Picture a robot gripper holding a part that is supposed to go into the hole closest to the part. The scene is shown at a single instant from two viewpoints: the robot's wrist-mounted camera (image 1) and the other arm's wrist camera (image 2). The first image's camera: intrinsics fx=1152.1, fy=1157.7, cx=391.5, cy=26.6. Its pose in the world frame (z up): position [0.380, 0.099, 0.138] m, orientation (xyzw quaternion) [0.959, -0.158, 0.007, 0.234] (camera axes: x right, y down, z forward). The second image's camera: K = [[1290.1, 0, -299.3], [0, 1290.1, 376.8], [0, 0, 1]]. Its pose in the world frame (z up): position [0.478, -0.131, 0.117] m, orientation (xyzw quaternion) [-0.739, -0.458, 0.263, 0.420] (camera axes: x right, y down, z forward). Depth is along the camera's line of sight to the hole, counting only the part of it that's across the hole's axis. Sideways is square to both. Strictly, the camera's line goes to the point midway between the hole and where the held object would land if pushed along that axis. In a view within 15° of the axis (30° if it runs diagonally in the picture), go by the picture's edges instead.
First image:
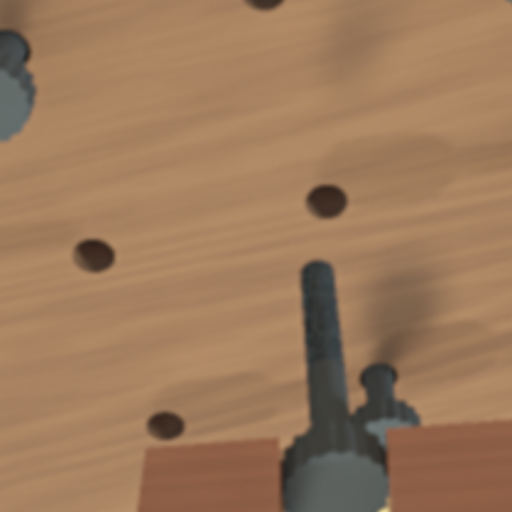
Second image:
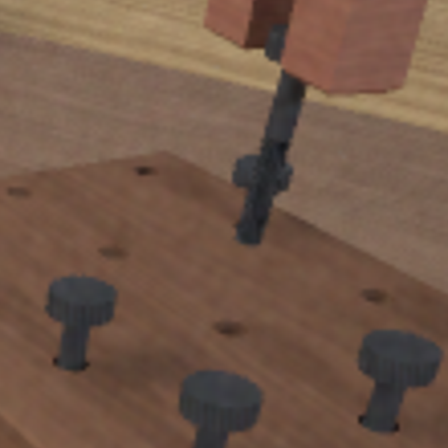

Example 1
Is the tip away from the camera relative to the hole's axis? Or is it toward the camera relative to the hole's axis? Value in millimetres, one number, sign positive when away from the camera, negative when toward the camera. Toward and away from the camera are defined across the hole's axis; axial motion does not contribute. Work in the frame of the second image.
1.5

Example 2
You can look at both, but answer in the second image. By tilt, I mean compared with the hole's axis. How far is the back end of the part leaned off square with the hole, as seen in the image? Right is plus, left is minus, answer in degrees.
2.8°

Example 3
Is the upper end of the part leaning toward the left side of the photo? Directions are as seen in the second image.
No
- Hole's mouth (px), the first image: (326,202)
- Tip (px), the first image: (317,273)
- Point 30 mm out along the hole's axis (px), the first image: (337,378)
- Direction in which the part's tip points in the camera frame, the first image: [-0.11, -0.41, 0.91]
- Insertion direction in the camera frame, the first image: [-0.09, -0.45, 0.89]
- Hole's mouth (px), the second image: (230,328)
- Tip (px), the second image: (247,240)
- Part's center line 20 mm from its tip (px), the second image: (284,113)
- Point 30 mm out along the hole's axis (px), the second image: (273,143)
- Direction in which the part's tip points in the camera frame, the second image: [-0.04, 0.85, 0.53]
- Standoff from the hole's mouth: 14.1 mm
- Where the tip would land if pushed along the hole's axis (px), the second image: (228,323)
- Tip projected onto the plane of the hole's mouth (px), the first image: (313,199)
